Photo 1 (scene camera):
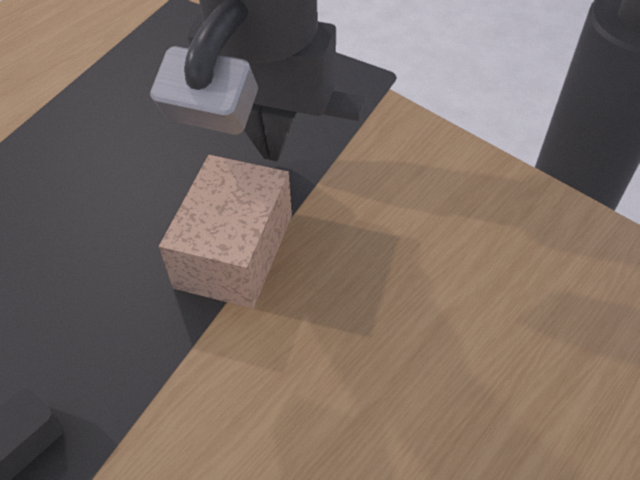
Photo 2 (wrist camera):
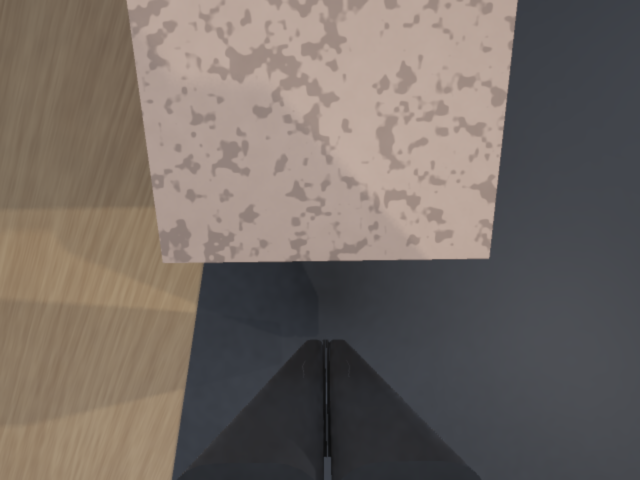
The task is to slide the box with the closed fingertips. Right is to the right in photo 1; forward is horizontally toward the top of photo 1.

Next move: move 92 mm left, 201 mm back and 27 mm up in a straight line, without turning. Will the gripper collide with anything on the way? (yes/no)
yes
